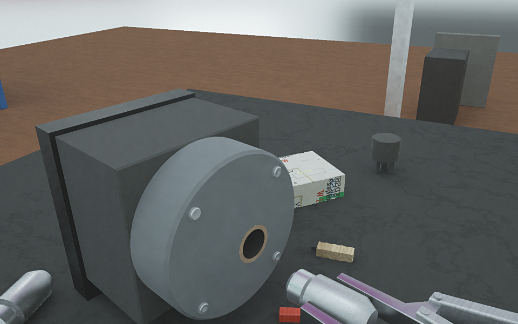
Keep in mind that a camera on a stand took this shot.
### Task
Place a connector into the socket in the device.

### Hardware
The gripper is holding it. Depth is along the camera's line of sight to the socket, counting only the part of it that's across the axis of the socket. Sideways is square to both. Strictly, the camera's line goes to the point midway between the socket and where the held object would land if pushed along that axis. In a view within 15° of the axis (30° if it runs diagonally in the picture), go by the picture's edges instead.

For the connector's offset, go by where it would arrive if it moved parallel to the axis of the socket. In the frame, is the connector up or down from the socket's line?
It's down from the line in the frame.
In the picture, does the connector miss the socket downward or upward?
It misses downward in the picture.
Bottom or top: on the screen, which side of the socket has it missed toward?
bottom
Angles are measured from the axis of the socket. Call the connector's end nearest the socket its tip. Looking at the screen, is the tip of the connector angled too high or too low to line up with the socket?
Too low
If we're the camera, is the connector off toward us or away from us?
away from us
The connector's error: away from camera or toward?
Away from the camera.
